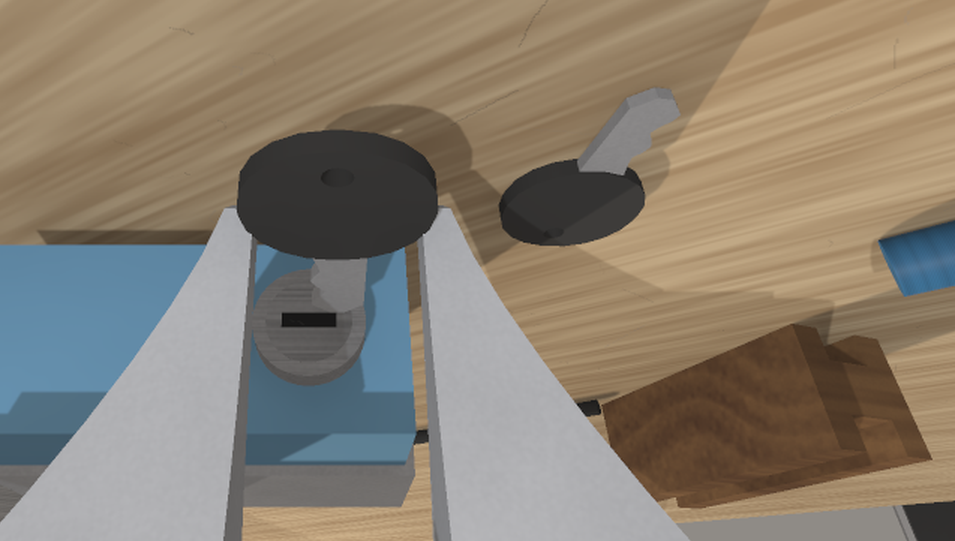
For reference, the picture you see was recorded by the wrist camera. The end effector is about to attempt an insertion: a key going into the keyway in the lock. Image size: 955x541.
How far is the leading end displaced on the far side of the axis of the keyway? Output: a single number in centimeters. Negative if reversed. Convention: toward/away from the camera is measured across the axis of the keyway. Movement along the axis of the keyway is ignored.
0.15

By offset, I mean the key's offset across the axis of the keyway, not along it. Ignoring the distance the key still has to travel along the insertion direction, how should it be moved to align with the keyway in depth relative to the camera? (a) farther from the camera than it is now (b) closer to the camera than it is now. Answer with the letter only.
b

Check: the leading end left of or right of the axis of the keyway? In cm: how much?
Right, 0.48 cm
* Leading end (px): (337, 306)
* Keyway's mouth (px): (309, 320)
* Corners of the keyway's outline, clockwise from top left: (282, 312), (336, 312), (336, 327), (281, 327)
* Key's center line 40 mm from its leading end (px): (337, 166)
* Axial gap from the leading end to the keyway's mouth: 0.19 cm
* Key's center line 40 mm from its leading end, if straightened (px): (337, 167)
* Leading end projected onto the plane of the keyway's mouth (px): (337, 310)
